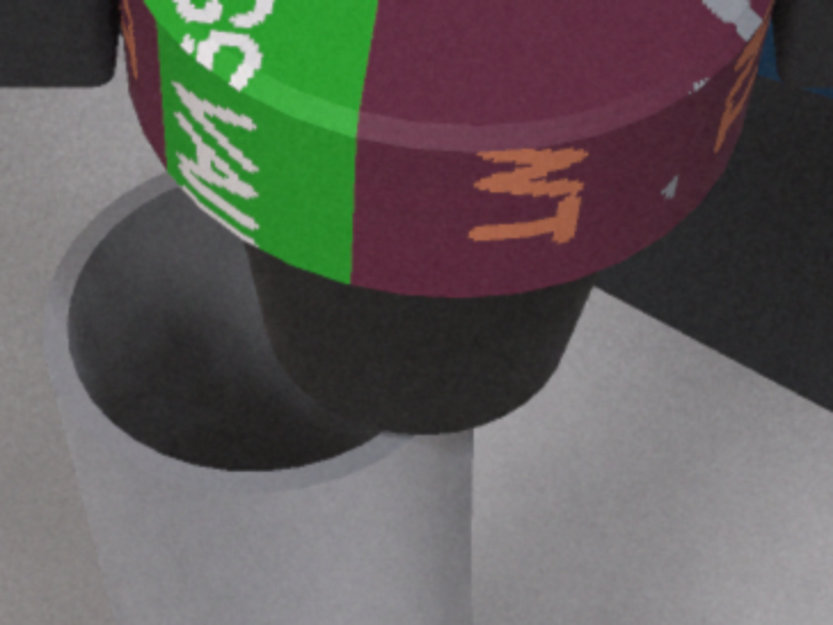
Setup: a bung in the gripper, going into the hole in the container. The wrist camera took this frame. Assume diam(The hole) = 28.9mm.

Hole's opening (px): (259, 314)
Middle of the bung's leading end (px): (417, 310)
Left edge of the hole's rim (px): (67, 325)
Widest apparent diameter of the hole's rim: 384 px
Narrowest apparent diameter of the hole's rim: 300 px
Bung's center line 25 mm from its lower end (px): (438, 61)
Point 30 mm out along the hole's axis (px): (223, 7)
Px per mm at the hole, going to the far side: 10.4
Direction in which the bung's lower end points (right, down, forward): [-0.06, 0.49, 0.87]
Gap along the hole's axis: 1 mm
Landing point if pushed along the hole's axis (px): (417, 317)
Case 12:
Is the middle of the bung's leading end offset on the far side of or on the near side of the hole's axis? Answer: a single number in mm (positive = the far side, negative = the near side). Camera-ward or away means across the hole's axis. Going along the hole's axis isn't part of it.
-1
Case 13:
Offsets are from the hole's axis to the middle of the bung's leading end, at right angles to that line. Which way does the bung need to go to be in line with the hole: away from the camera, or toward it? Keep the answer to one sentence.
It needs to go away from the camera.
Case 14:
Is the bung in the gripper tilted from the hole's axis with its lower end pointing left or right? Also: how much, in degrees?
Left, 3.7°
